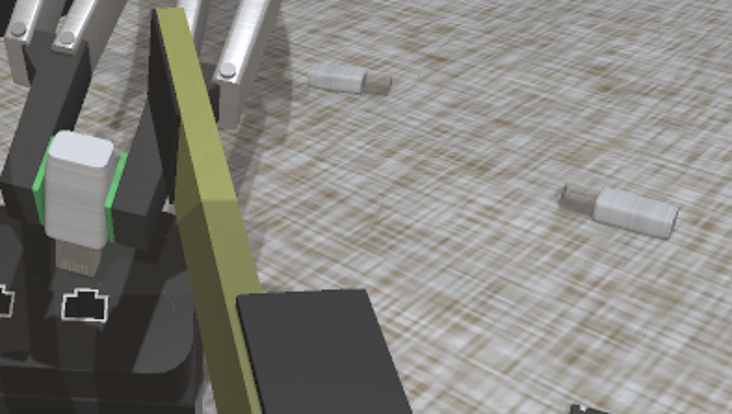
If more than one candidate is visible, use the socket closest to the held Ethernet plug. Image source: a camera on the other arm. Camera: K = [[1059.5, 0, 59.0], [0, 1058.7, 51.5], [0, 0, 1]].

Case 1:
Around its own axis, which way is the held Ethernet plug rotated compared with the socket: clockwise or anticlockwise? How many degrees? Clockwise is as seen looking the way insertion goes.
Clockwise, 13°
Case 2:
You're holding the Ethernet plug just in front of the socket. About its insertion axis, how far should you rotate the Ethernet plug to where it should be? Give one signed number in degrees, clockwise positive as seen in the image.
-13°
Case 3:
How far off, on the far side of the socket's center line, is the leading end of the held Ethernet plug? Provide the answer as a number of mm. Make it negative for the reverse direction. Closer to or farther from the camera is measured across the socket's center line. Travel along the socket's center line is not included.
-2
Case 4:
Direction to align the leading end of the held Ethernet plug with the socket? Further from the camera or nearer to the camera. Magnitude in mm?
Further, 2 mm
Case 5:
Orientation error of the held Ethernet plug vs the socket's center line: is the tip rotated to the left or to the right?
Left
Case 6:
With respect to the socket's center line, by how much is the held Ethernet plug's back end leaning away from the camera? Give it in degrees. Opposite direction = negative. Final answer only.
6
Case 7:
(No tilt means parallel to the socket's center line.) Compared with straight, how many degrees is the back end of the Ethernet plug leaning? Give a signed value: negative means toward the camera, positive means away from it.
+6°
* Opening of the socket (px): (84, 307)
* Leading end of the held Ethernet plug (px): (78, 263)
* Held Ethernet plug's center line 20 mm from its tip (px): (79, 217)
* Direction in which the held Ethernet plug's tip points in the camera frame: [-0.01, 0.77, 0.63]
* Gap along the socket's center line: 28 mm
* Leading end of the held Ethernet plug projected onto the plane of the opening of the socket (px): (84, 313)
